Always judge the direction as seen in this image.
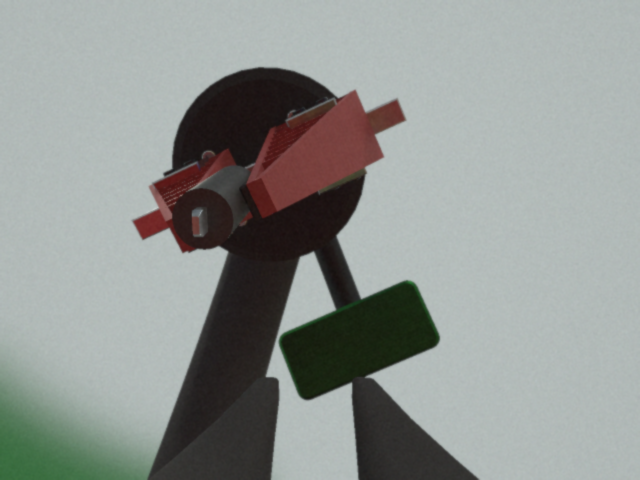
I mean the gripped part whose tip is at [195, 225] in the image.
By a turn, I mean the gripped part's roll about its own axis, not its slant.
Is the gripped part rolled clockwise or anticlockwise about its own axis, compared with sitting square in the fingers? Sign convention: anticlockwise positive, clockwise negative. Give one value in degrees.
-24
